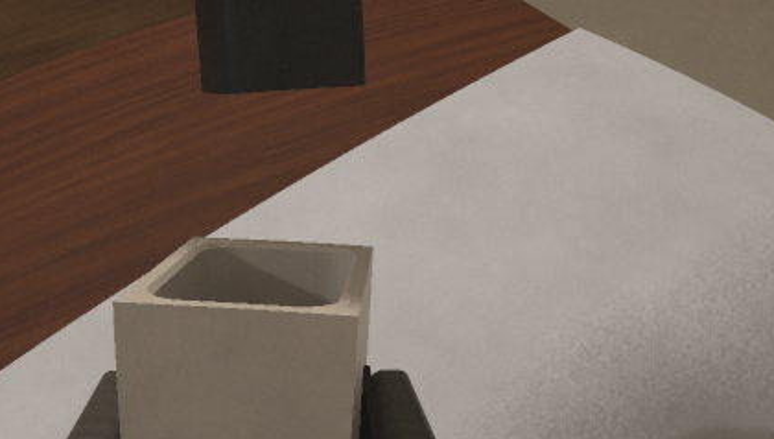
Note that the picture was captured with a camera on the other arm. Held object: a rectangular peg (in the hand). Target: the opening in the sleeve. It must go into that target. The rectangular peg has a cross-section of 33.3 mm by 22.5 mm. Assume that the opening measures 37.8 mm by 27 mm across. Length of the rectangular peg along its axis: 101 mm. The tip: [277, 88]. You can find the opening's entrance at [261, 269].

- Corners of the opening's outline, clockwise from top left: [143, 296], [206, 241], [354, 249], [335, 307]
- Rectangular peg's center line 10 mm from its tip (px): [273, 30]
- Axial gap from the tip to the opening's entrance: 28.3 mm
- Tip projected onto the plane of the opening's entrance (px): [274, 248]

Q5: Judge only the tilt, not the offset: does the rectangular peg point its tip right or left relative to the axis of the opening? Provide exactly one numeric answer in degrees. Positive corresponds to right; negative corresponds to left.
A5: 5

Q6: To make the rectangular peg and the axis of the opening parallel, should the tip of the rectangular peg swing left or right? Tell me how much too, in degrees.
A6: Left, 5°

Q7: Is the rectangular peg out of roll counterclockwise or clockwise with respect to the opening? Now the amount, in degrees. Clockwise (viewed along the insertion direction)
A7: Counterclockwise, 21°

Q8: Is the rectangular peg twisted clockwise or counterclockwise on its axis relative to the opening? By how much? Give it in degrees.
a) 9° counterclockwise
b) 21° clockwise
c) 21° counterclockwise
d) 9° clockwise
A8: c

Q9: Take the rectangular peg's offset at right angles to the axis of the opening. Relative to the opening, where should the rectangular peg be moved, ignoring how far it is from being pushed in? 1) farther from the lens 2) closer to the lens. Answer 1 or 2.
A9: 2

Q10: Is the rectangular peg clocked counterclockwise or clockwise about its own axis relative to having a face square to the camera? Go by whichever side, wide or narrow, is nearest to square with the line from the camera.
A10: Counterclockwise
